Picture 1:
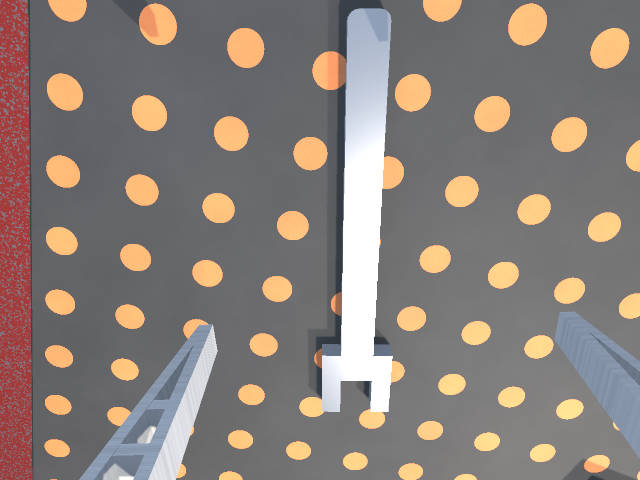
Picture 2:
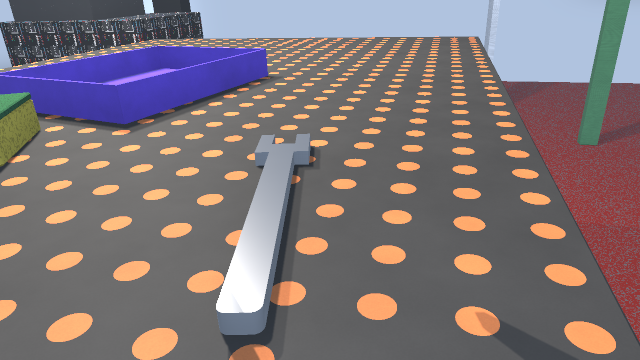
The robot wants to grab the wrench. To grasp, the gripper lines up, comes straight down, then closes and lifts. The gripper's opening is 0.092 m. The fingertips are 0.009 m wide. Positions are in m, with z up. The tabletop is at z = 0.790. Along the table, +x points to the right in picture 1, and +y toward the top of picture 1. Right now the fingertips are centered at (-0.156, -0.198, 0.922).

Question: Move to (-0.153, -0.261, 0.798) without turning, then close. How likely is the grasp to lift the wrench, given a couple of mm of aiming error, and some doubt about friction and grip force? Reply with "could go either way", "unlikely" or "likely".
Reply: likely

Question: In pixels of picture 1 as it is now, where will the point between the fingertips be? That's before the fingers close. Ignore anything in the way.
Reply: (358, 295)

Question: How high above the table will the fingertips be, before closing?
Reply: 0.008 m

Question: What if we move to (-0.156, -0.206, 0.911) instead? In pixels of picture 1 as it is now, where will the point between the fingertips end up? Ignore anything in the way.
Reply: (378, 331)

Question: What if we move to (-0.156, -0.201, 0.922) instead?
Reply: (383, 340)

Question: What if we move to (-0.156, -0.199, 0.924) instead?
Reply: (384, 341)

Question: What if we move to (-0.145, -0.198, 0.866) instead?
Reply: (394, 245)

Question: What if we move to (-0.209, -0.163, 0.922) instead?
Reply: (170, 208)

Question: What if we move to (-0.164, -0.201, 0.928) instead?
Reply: (355, 356)

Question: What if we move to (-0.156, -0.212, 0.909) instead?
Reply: (376, 343)

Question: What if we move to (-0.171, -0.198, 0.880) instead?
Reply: (327, 261)
